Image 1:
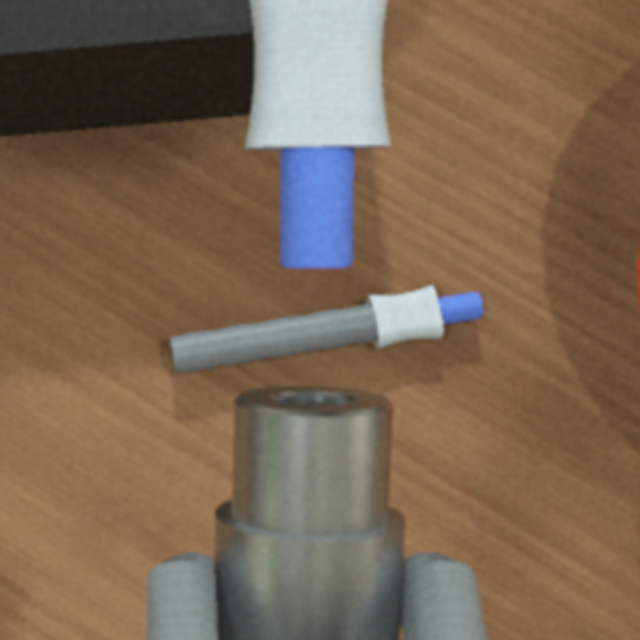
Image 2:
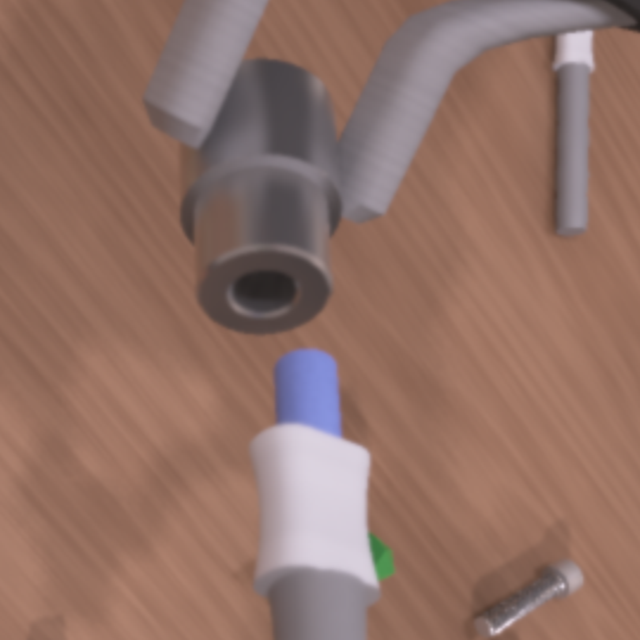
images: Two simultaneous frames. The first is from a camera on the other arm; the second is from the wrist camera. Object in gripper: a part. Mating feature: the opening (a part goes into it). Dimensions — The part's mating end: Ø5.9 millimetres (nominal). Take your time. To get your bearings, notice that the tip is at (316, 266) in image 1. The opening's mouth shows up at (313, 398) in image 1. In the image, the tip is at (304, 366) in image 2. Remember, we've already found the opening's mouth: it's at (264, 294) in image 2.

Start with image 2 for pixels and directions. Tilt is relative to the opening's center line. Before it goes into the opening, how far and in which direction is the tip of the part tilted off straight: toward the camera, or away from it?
2° toward the camera
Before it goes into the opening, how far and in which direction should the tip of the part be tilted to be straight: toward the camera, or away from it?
2° away from the camera
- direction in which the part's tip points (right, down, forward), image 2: [0.00, -0.90, 0.45]
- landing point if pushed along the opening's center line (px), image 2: (299, 269)
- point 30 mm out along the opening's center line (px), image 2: (274, 555)
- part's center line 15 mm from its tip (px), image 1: (317, 77)
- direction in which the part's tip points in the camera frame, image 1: [0.01, 0.99, 0.16]
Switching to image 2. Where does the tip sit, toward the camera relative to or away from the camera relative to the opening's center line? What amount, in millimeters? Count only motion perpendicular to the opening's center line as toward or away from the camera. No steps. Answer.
toward, 3.4 mm
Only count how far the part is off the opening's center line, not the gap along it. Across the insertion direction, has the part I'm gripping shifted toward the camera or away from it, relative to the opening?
It has shifted toward the camera.
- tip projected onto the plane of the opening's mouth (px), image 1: (311, 408)
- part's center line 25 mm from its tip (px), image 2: (318, 608)
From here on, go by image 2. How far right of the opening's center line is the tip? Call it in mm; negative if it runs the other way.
3.6
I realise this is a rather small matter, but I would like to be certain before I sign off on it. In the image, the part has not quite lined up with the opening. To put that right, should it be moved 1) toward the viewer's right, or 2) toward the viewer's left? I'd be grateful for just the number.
2
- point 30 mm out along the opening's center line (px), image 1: (324, 41)
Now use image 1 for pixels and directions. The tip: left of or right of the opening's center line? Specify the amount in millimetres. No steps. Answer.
left, 0.1 mm
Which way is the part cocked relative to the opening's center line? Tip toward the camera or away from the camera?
toward
